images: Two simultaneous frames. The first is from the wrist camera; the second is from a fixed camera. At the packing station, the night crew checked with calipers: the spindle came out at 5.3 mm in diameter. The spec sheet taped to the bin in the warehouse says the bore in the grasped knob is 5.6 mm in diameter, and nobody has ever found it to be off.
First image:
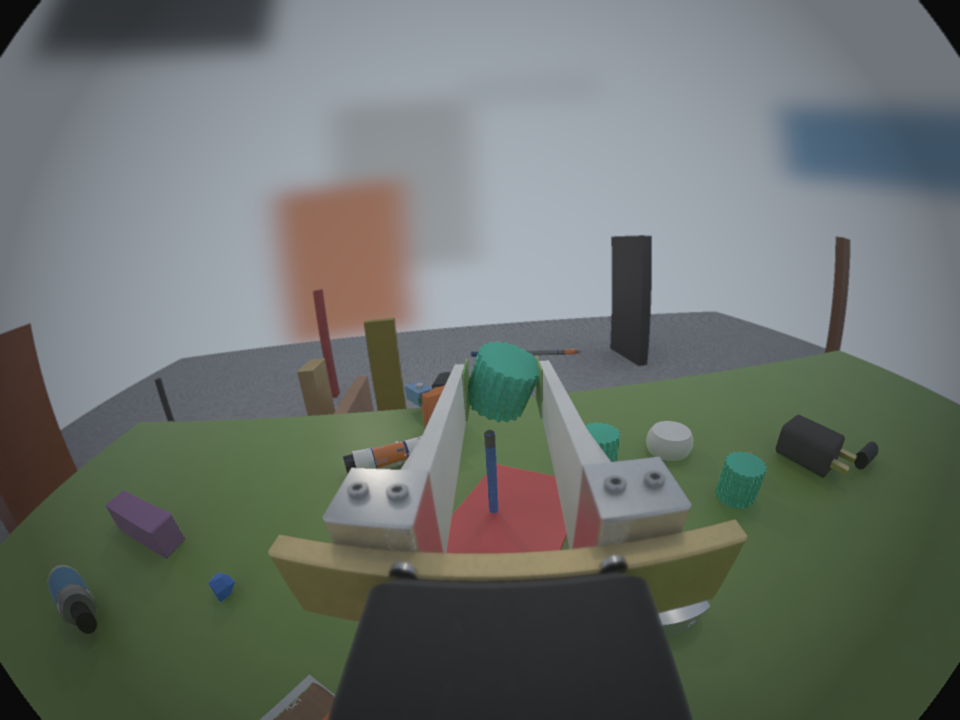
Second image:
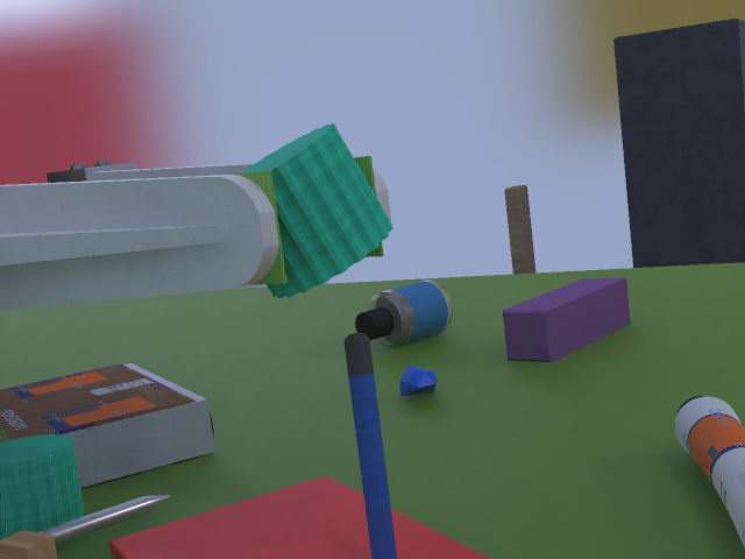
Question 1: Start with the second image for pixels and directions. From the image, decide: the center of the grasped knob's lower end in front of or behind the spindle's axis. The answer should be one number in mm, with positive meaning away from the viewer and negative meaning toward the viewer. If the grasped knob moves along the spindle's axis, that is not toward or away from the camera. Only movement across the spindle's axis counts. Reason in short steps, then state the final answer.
The second image: lower end at (332, 259), spindle at (355, 334)
The first image: lower end at (494, 401), spindle at (489, 431)
Let g be the gap along the axis, d the offset away from the second image's camera, and s the offset to the right in the second image
s ≈ -2.7 mm
In the second image it looks 15.4 mm out along the axis: 0.98 g + 0.19 d = 15.4
In the first image it looks 3.1 mm across the axis (right is positive): -0.81 d - 0.59 s = 3.1
Solving: g = 16.1 mm, d = -1.9 mm
So: -1.9
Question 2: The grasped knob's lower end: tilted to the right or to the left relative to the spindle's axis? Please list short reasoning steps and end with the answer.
Lower end at (332, 259)
20 mm back along its center line: (280, 173)
If it were straight, that would be at (319, 159)
The difference has a component of 40.1 px to the left
At about 5.11 px/mm, that's 40.1 / 5.11 = 7.8 mm
Its top leans asin(7.8 / 20) = 23° that way, so its lower end points to the right
So: Right
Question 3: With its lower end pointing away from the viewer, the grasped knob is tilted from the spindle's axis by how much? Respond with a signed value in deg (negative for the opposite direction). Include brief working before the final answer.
If it were straight, the grasped knob would be seen about 84° from end-on
It's seen about 77° from end-on
Its top leans 84 - 77 = 7° toward the viewer, so its lower end points away from the viewer
So: 7
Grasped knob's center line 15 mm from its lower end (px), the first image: (505, 374)
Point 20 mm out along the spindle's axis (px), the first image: (487, 392)
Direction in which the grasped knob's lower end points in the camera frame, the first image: [-0.27, 0.81, 0.52]
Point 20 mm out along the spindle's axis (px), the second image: (343, 237)
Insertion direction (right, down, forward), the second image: [0.12, 0.98, 0.14]
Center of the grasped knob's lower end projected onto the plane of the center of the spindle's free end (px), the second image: (342, 337)
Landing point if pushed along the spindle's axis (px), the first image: (496, 431)
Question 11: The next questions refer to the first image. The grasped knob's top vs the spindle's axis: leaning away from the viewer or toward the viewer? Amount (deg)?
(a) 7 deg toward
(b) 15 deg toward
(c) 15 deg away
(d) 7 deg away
b
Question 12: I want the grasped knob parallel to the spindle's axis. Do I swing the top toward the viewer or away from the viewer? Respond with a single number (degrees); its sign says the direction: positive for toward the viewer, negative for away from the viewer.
-15
